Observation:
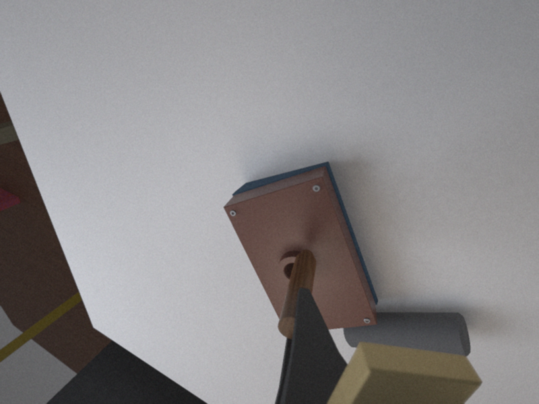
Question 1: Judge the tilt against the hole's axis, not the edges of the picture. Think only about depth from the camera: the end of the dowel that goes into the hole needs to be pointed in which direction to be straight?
Toward the camera
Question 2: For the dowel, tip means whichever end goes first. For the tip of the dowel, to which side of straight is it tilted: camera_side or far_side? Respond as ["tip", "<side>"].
["tip", "far_side"]
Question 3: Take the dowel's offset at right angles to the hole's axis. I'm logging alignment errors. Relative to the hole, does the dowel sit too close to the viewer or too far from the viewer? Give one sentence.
It sits too close to the viewer.
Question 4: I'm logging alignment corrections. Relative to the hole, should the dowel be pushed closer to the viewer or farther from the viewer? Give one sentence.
It should be pushed farther from the viewer.
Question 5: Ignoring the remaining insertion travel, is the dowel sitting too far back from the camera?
No.
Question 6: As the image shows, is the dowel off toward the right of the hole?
Yes
